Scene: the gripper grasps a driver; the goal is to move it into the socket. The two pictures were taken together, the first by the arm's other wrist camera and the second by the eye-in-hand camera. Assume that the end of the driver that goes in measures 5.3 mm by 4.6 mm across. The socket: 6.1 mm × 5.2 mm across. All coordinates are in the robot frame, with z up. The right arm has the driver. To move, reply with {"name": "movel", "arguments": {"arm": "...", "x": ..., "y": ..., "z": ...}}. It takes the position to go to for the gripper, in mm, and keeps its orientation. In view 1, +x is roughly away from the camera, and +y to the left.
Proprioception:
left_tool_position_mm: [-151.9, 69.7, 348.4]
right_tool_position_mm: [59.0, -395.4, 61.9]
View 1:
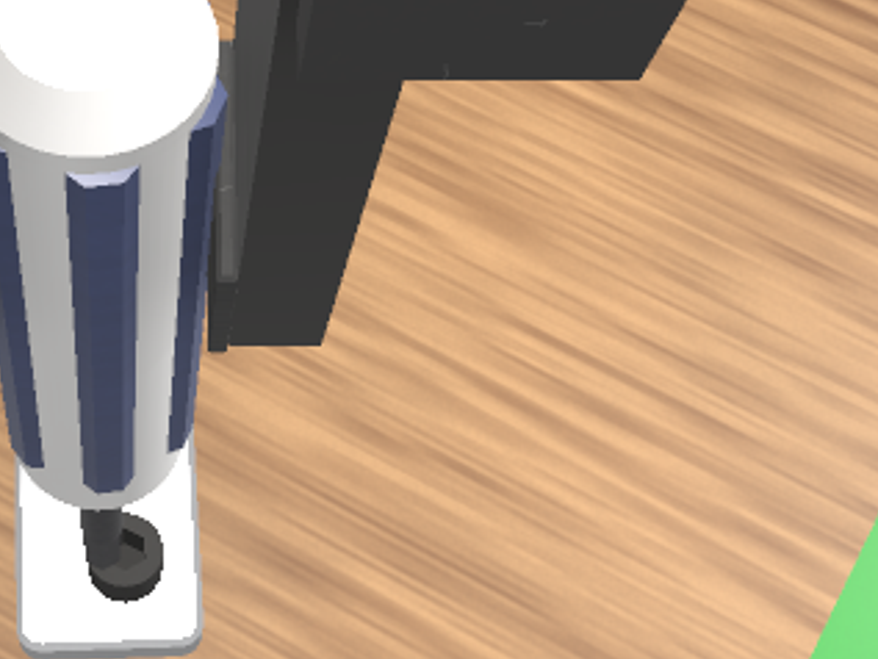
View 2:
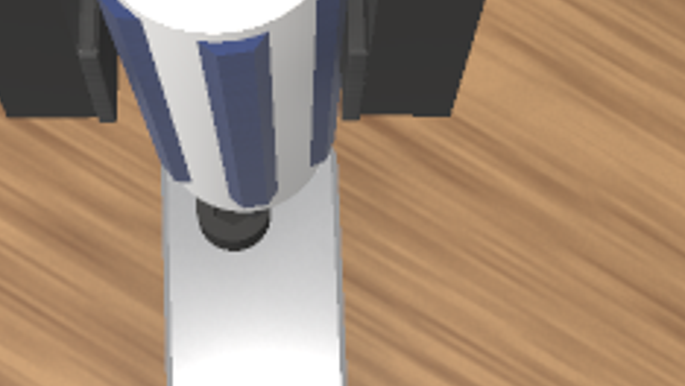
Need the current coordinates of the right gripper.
[59.0, -395.4, 61.9]
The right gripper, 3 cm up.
{"name": "movel", "arguments": {"arm": "right", "x": 59.0, "y": -395.4, "z": 91.9}}
